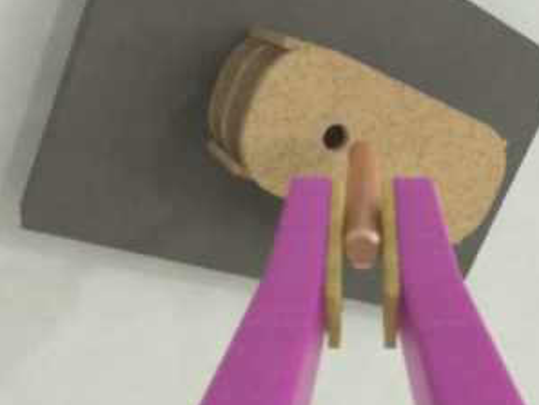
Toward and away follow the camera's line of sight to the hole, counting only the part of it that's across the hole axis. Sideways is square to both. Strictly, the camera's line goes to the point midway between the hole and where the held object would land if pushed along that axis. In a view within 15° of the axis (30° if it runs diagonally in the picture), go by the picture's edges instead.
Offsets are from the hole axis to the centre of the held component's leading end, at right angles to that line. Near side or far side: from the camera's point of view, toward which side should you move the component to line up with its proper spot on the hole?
Near side

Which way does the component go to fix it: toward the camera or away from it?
Toward the camera, 3.9 mm.

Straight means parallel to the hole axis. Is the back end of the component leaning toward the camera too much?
Yes

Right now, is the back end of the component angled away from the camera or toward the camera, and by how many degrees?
Toward the camera, 25 degrees

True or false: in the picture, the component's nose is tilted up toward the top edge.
True

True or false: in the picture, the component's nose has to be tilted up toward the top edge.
False

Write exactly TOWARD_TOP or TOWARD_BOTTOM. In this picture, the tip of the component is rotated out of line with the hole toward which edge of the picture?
TOWARD_TOP
